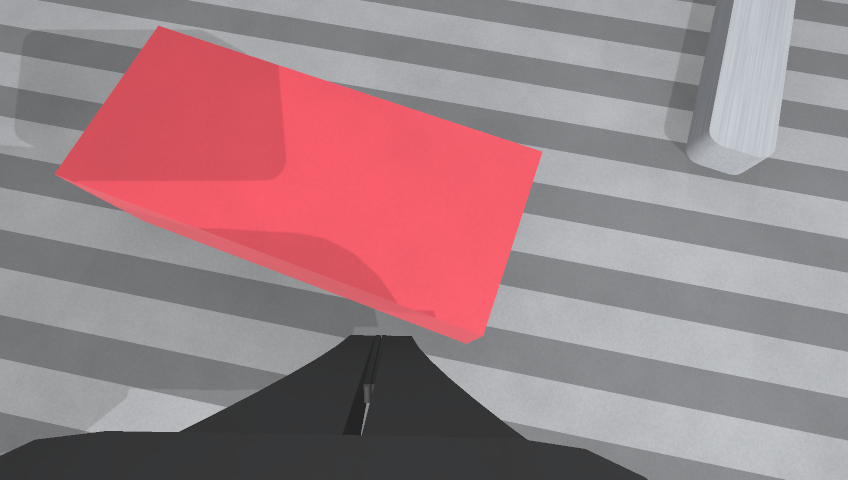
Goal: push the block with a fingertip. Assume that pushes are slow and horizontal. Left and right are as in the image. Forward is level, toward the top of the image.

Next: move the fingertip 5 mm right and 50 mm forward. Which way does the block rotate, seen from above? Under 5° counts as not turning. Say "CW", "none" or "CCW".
CCW
